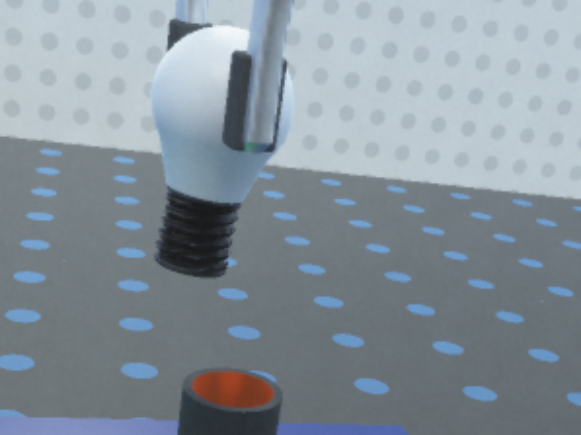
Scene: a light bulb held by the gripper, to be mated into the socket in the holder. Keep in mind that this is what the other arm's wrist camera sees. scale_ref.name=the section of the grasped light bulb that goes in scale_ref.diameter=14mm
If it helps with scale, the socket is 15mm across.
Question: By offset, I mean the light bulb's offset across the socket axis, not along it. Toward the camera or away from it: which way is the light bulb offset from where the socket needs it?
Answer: Away
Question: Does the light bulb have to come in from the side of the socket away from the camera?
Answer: Yes
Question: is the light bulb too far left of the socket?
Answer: yes
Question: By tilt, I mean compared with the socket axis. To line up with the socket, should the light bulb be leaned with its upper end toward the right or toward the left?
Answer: Its upper end should be leaned toward the left.
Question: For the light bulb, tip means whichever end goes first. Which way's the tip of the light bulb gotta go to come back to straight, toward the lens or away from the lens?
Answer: Away
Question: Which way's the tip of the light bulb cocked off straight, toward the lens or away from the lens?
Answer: Toward
